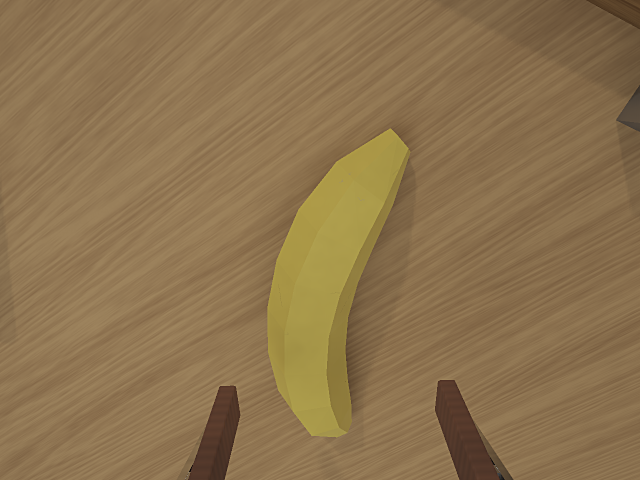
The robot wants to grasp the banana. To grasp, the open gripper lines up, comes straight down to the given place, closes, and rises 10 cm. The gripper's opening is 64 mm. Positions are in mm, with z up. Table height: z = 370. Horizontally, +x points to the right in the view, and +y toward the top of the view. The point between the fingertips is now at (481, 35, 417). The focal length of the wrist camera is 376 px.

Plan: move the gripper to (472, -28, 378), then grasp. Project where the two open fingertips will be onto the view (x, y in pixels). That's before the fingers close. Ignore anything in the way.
(247, 436) and (378, 432)

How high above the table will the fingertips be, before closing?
8 mm

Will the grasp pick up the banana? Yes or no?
No

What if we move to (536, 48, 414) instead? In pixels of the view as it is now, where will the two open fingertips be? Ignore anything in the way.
(410, 360) and (613, 354)

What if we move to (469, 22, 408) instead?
(213, 407) and (391, 403)

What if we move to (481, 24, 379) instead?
(259, 351) and (408, 347)

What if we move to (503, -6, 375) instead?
(312, 396) and (448, 392)

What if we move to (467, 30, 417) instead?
(197, 410) and (391, 405)

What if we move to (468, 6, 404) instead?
(218, 430) and (384, 426)
